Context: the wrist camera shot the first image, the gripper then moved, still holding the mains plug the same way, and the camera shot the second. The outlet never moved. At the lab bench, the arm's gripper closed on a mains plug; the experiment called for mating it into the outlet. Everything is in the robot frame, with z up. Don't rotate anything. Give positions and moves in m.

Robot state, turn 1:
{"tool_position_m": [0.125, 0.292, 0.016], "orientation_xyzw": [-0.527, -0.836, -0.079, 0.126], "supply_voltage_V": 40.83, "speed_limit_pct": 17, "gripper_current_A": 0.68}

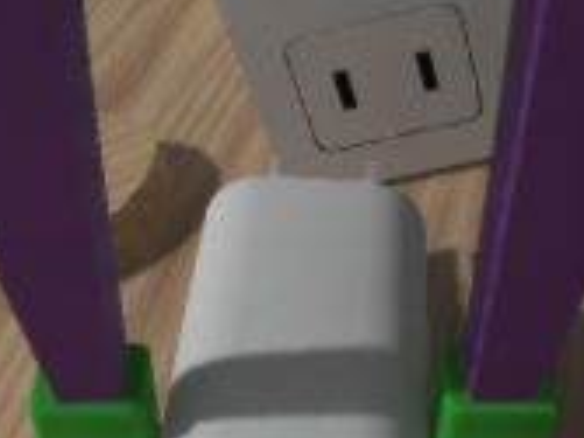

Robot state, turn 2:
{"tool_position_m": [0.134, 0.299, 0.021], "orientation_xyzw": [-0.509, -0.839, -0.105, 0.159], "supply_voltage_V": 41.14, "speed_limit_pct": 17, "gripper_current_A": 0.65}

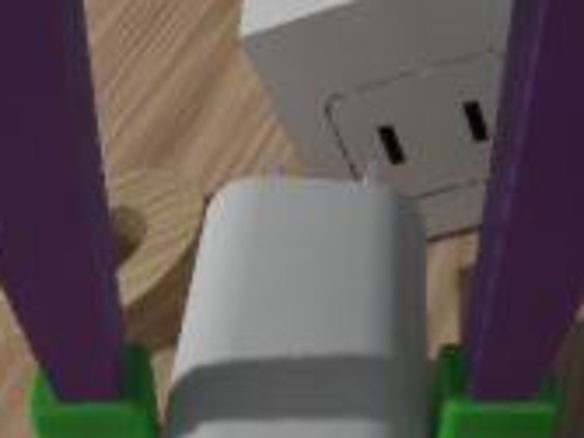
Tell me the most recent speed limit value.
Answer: 17%
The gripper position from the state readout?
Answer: [0.134, 0.299, 0.021]
